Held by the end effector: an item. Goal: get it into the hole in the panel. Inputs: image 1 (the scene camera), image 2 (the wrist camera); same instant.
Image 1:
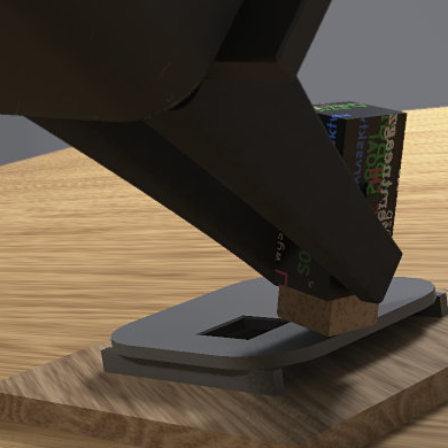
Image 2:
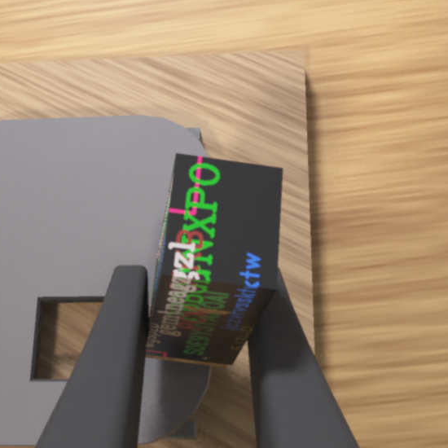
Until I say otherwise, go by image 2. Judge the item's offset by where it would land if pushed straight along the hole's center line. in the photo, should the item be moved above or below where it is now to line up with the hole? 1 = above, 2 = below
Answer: 2
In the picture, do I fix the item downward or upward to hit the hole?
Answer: Fix it downward in the picture.
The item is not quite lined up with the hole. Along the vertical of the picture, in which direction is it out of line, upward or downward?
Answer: Upward
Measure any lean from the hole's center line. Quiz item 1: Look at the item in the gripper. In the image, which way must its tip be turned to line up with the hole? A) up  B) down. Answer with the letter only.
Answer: A
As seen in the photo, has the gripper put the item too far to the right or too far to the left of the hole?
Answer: It has put it too far to the right.
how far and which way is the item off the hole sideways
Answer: 23.5 mm right
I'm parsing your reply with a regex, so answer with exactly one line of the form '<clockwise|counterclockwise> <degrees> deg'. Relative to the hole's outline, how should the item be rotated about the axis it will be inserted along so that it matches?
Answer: counterclockwise 4 deg
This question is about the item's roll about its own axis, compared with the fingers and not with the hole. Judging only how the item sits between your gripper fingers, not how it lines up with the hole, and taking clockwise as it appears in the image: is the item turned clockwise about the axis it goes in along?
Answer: Yes
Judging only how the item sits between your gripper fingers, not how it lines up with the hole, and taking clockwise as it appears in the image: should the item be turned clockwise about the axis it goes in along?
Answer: No
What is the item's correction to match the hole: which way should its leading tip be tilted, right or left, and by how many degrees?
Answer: Right, 13 degrees
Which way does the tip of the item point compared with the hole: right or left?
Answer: Left
